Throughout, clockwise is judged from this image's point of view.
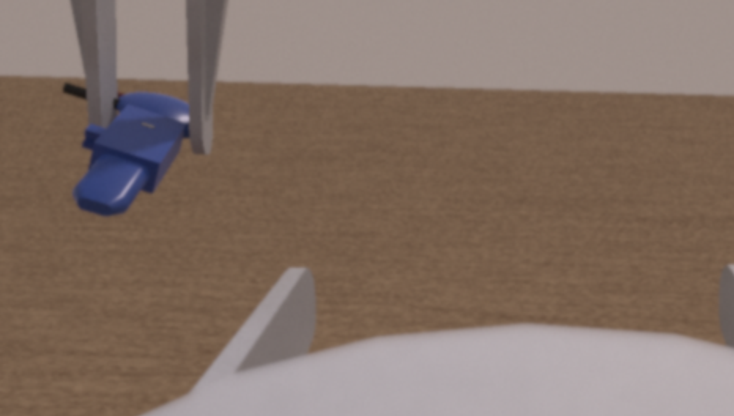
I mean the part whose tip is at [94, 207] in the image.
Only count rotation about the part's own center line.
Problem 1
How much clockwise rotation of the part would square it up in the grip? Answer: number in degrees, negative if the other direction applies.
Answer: -17
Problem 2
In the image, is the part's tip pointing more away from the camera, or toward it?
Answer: toward
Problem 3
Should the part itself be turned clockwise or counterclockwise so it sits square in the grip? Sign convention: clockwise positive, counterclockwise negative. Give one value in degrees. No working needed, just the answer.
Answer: -17
